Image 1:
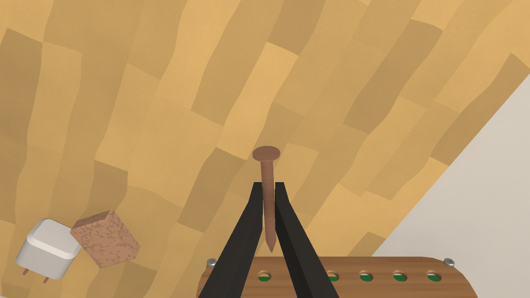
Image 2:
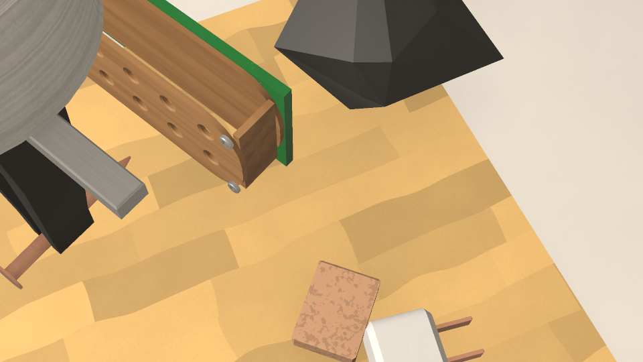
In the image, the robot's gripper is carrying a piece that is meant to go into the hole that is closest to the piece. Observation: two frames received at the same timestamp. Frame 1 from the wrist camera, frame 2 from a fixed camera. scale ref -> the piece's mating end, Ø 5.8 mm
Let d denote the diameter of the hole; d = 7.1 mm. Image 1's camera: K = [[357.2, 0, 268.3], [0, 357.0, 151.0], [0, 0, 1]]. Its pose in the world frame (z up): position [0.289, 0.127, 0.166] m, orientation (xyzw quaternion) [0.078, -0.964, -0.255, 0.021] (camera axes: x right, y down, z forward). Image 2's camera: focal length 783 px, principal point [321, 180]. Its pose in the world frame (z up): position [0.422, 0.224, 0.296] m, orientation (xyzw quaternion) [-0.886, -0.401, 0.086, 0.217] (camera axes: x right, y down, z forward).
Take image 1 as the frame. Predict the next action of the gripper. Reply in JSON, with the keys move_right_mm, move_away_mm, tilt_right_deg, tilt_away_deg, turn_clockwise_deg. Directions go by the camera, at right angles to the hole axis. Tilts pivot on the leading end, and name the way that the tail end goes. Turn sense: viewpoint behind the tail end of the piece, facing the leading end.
{"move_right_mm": -4.2, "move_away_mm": 1.5, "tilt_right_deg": 2, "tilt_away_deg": 1, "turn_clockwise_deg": 0}

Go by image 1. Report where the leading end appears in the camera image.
[271, 251]

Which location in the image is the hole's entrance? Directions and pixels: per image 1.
[264, 275]

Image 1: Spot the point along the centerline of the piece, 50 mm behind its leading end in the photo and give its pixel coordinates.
[267, 177]

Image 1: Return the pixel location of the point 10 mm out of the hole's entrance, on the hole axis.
[264, 263]

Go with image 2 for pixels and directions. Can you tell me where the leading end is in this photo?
[130, 156]

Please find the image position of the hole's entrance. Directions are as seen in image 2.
[175, 130]

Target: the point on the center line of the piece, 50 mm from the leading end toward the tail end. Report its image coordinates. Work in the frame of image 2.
[36, 249]

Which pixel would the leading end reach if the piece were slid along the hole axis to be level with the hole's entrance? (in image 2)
[166, 122]

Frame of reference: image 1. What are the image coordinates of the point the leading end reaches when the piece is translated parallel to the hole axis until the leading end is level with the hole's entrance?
[271, 277]

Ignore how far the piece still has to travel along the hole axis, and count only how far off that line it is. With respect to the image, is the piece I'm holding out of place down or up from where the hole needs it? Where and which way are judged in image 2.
up

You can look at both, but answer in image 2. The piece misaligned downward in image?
No
